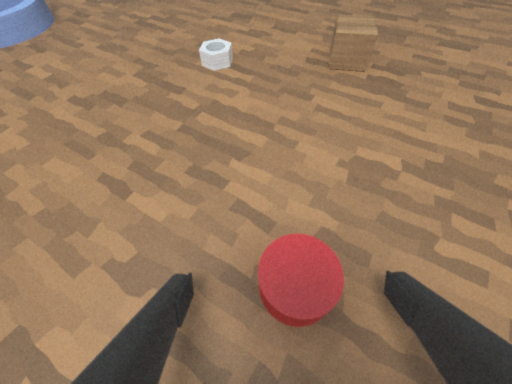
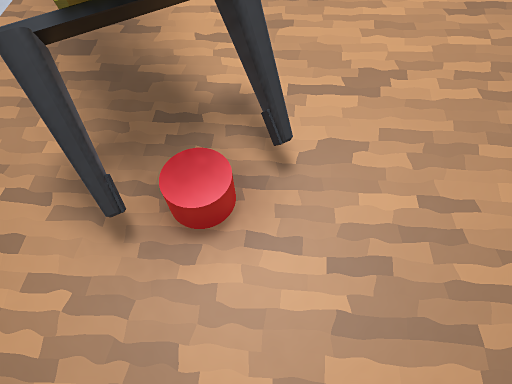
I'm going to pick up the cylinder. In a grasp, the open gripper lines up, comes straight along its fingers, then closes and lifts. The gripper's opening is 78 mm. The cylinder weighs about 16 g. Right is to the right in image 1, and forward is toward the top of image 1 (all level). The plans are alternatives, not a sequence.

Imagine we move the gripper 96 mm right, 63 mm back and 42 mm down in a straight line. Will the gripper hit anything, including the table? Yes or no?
Yes

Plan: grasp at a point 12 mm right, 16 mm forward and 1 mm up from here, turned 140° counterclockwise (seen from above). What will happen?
It slips out as the fingers close.

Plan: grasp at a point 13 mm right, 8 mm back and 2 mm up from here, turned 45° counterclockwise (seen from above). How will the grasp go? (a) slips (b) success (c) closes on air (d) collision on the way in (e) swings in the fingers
a
